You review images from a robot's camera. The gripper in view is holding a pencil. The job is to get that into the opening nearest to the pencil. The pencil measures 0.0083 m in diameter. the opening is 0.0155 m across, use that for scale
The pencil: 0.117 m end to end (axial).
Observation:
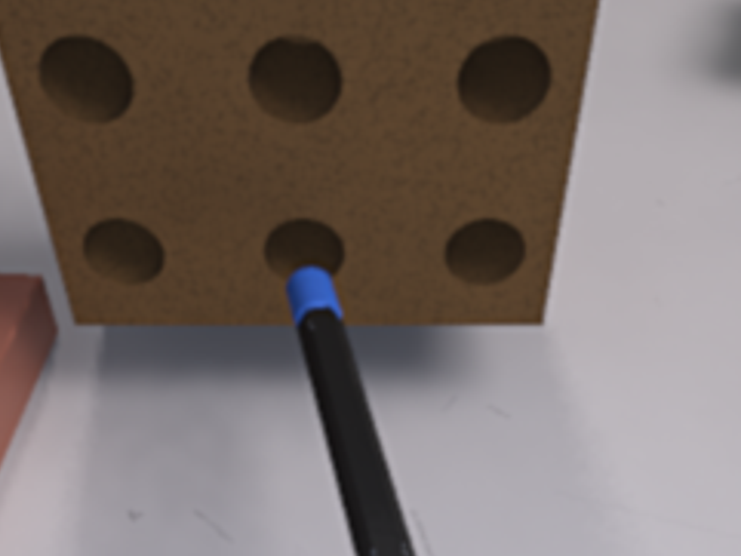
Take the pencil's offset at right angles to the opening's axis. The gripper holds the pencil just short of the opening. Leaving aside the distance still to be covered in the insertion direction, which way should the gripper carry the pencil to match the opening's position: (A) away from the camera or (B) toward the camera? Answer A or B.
A
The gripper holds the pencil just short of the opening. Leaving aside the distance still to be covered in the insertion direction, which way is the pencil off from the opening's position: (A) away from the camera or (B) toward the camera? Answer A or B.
B
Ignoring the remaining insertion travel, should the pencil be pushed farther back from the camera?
Yes.
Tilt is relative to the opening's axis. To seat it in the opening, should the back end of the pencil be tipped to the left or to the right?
left
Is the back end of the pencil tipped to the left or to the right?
right
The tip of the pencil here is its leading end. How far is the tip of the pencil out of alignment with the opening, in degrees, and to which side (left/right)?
11.7 degrees, left
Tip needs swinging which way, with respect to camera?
Toward the camera.
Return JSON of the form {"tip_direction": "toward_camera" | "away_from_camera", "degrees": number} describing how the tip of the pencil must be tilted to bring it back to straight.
{"tip_direction": "toward_camera", "degrees": 2.5}
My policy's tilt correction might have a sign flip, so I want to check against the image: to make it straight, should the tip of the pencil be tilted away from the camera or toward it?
The tip should be tilted toward the camera.
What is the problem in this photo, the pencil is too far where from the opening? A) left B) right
B
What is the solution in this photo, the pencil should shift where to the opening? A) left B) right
A
